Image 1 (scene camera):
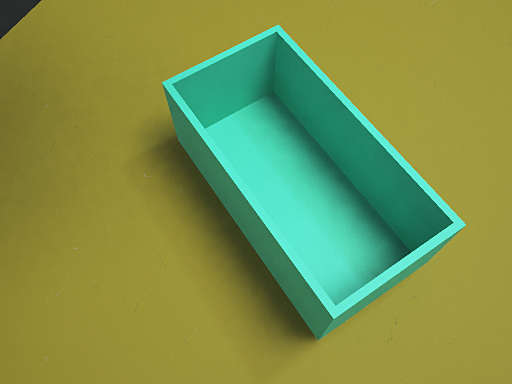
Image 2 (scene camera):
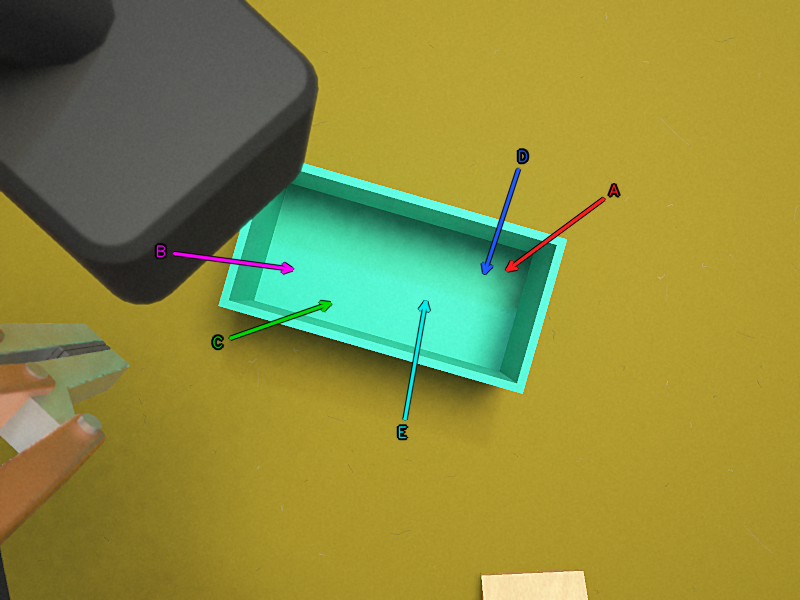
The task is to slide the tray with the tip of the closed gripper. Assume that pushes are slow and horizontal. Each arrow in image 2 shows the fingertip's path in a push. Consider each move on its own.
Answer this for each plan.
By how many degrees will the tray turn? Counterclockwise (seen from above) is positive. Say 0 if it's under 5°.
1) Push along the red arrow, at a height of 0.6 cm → -7
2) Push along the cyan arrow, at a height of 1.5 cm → 9
